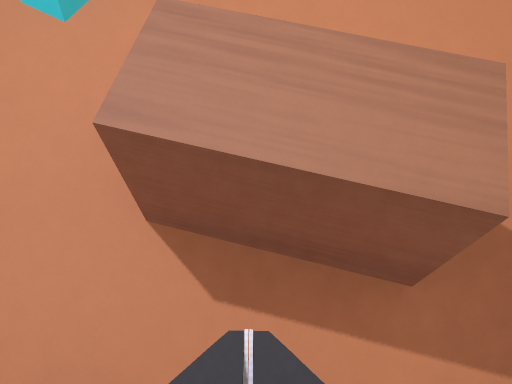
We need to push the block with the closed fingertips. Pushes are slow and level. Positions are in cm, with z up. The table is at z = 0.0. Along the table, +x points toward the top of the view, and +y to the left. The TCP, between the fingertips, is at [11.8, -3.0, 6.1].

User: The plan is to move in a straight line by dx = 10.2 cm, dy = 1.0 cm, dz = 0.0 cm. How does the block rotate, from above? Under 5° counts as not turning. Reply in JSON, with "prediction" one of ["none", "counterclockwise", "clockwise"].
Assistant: {"prediction": "clockwise"}

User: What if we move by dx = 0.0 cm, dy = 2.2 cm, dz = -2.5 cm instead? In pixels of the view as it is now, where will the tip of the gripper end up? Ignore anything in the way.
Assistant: [182, 353]

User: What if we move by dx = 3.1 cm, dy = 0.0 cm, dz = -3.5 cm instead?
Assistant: [249, 272]

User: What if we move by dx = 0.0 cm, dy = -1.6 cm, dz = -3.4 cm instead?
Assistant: [294, 356]

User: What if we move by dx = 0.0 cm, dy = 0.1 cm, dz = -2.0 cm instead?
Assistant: [245, 352]
